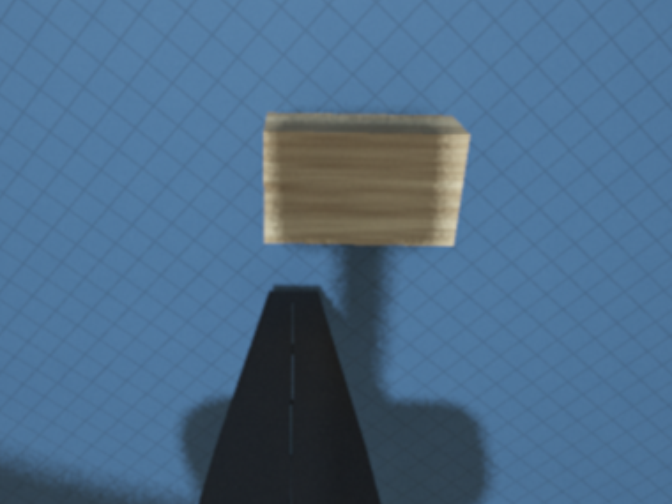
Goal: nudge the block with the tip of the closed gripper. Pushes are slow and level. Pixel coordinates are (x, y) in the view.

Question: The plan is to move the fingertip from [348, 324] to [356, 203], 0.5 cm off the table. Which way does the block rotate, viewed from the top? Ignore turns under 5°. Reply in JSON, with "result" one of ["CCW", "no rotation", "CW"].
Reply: {"result": "no rotation"}

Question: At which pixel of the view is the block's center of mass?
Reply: [359, 178]

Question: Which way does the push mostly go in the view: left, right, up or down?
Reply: up
